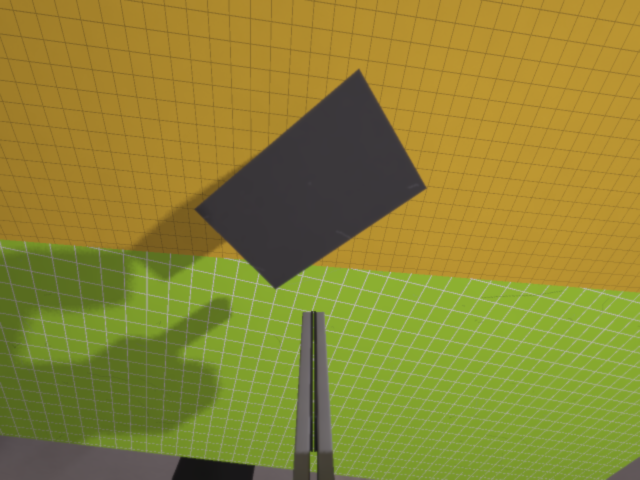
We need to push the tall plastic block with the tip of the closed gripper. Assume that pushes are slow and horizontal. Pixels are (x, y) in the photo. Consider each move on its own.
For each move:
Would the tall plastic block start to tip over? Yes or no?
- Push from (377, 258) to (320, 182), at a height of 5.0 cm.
Yes
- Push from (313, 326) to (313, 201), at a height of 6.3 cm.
Yes
